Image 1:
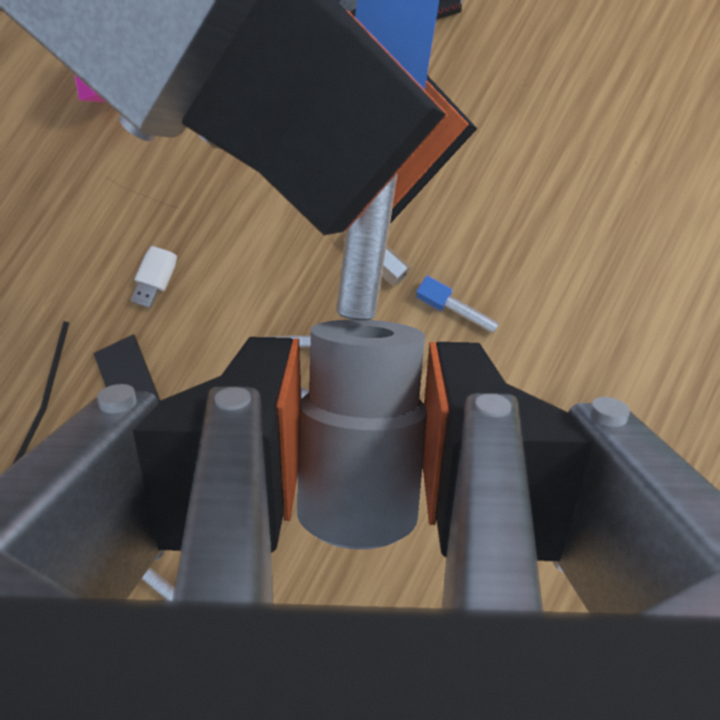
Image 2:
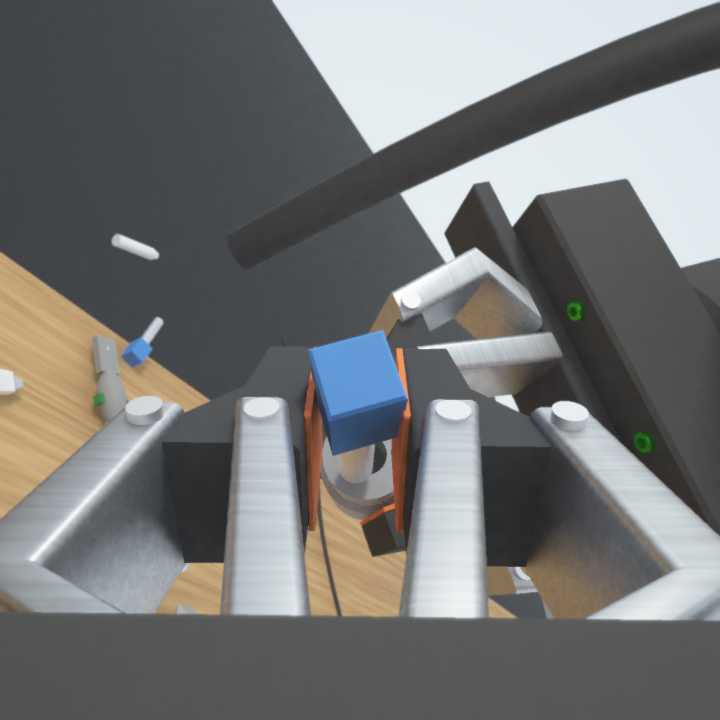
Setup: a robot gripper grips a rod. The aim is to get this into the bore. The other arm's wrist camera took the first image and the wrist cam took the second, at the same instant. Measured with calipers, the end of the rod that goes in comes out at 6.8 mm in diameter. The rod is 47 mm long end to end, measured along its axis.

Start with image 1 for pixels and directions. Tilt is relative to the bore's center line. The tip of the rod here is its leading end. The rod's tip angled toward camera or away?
away

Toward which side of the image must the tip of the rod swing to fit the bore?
Right

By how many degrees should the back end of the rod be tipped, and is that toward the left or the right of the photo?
5°, toward the left.

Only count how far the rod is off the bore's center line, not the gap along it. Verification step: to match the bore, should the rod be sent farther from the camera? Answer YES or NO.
NO

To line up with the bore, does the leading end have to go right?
Yes
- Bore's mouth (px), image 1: [367, 331]
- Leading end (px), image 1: [355, 315]
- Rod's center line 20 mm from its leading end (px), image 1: [372, 192]
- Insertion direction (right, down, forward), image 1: [-0.05, 0.96, 0.28]
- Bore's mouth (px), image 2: [366, 454]
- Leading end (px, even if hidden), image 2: [356, 467]
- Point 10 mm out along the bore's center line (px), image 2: [365, 444]
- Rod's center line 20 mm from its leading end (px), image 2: [356, 436]
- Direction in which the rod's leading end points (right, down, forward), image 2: [-0.01, 0.43, 0.90]
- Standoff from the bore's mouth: 1.9 mm
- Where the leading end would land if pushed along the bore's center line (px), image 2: [356, 469]
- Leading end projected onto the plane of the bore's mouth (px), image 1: [354, 326]
